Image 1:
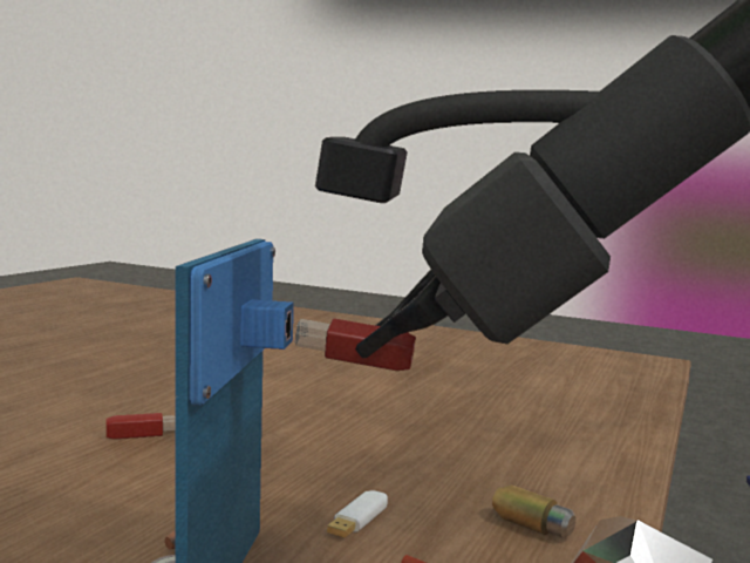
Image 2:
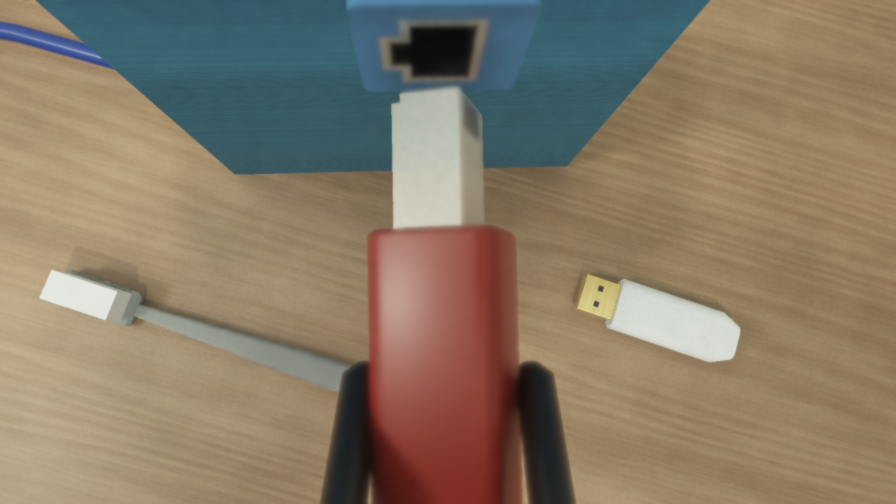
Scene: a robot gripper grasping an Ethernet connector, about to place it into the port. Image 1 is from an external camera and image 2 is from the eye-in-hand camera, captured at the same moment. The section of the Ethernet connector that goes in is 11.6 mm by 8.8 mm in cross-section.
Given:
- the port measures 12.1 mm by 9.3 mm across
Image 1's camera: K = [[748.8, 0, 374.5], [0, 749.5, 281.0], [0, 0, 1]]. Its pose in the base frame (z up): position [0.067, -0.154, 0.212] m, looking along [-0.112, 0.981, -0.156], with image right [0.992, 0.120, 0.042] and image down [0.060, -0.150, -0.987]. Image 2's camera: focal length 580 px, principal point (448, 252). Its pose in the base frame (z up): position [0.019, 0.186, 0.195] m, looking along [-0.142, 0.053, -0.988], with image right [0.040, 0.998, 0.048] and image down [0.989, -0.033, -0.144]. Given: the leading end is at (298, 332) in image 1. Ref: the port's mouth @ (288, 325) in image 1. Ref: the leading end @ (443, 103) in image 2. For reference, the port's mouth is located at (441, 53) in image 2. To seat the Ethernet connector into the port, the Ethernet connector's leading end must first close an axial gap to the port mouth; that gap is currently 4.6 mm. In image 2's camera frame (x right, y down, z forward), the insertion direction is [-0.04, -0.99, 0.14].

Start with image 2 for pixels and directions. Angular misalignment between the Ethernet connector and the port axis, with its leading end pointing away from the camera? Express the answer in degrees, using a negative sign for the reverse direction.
-6
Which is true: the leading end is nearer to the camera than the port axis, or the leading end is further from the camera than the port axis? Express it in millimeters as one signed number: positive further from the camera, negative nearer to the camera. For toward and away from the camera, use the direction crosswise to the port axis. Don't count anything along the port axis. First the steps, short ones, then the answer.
Image 2: leading end at (443, 103), port at (441, 53)
Image 1: leading end at (298, 332), port at (288, 325)
Let g be the gap along the axis, d the offset away from image 2's camera, and s the offset to the right in image 2
s ≈ 0.0 mm
In image 2 it looks 5.5 mm out along the axis: 0.89 g + 0.45 d = 5.5
In image 1 it looks 3.0 mm across the axis (down is positive): 0.96 d - 0.28 s = 3.0
Solving: g = 4.6 mm, d = 3.1 mm
So: 3.1
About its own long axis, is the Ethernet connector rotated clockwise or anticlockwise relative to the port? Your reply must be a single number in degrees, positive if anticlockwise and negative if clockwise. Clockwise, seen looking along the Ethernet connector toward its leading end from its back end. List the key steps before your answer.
Across its leading end, its midline runs from (407, 107) to (480, 99)
Matched to the port, that would run from (405, 103) to (481, 103)
So it's rolled about 18° anticlockwise
So: 18
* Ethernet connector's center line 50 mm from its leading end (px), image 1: (401, 350)
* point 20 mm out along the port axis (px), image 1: (330, 328)
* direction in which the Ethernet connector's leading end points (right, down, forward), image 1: [-0.98, -0.17, 0.11]
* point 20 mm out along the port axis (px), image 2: (448, 228)
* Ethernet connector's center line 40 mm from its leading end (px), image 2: (450, 450)
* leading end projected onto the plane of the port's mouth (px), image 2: (441, 66)
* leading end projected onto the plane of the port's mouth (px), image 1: (288, 331)
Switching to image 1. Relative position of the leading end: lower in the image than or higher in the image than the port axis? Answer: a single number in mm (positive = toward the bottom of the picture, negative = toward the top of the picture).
3.0
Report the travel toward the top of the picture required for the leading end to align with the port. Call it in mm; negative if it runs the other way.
3.0
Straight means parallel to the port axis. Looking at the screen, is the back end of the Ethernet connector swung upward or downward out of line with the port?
downward
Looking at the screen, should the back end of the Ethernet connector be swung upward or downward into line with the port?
upward
